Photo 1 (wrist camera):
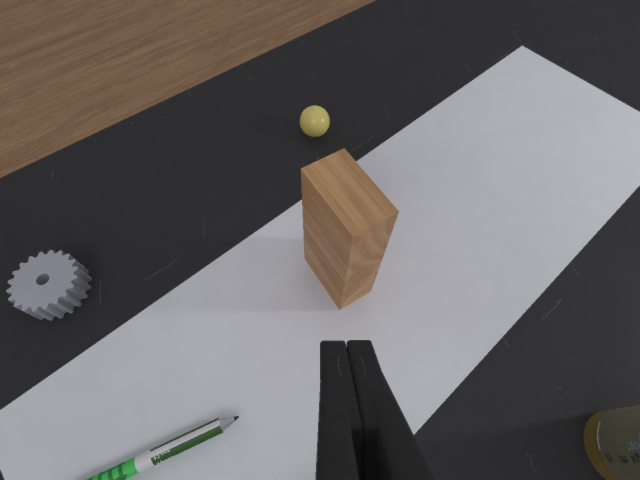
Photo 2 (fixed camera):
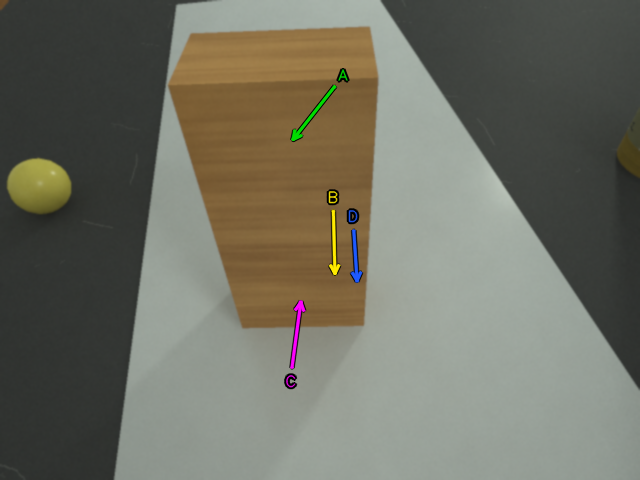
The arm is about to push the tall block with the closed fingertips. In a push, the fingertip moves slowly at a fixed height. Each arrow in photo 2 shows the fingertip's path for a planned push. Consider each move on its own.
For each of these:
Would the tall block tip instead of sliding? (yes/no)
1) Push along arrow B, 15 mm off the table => no
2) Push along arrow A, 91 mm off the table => yes
